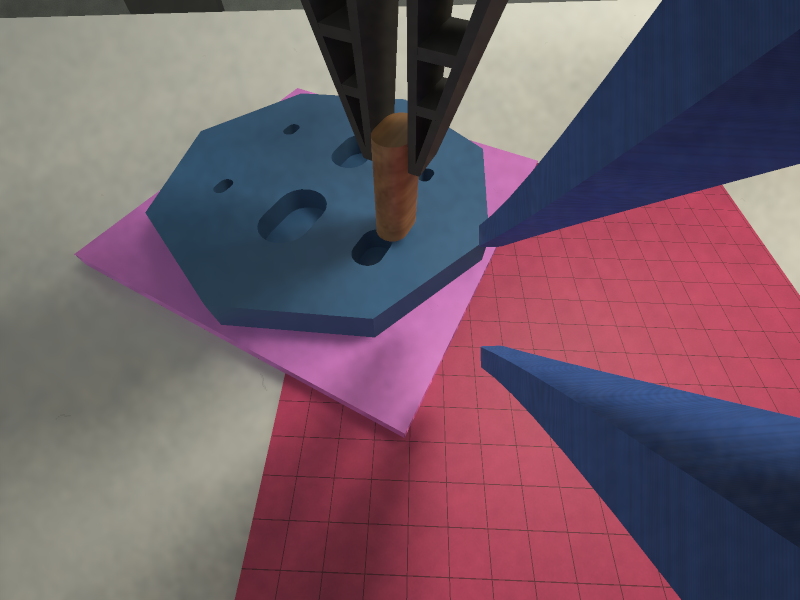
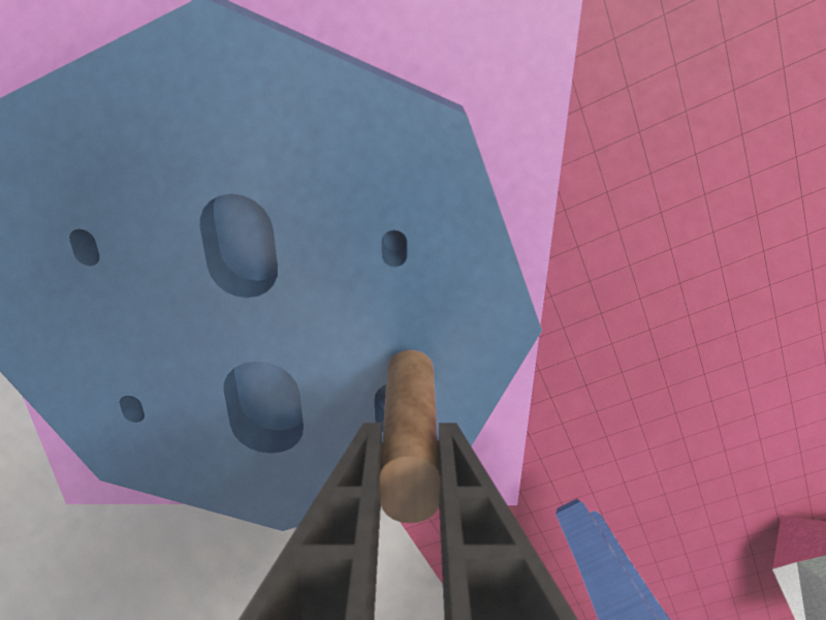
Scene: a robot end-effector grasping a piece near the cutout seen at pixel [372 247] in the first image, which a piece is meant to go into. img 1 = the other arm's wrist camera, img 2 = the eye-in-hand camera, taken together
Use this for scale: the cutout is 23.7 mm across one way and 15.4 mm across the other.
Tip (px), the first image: x=396, y=224
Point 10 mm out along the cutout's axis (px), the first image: x=370, y=232
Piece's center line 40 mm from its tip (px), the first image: x=396, y=149
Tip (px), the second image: x=410, y=380
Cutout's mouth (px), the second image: x=396, y=409
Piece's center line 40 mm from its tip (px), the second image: x=410, y=467
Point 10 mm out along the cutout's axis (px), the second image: x=395, y=428
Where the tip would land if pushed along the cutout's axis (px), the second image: x=410, y=373
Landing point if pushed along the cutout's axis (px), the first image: x=396, y=229
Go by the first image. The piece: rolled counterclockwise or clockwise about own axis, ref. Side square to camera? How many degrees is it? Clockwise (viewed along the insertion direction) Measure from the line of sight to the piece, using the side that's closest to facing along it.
Clockwise, 27.2°
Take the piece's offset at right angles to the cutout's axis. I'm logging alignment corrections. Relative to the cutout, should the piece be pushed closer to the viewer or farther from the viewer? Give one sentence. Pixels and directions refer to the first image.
It should be pushed closer to the viewer.
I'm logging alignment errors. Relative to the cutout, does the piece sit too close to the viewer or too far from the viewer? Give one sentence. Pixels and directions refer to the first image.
It sits too far from the viewer.
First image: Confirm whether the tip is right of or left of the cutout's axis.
Right
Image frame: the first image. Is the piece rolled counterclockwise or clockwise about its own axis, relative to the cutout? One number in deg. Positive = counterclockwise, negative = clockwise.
0.2
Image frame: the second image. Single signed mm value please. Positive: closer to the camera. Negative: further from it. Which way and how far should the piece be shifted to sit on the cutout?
-15.6
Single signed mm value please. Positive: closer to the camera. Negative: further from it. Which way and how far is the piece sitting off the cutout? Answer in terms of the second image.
15.6
